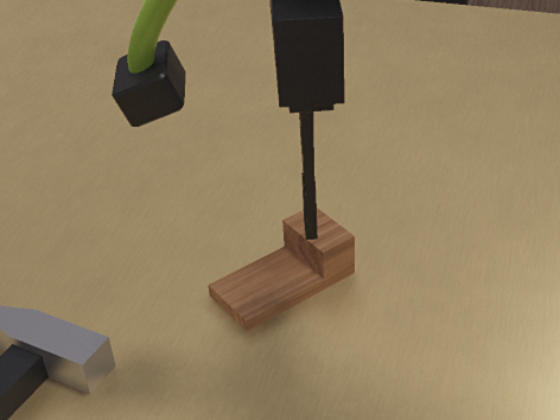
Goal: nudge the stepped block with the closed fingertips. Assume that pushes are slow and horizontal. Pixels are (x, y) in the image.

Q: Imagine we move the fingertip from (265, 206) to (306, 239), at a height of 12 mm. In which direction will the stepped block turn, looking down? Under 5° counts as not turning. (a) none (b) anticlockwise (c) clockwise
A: c

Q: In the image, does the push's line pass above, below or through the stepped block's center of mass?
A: Above it

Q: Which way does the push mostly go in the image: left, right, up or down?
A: right
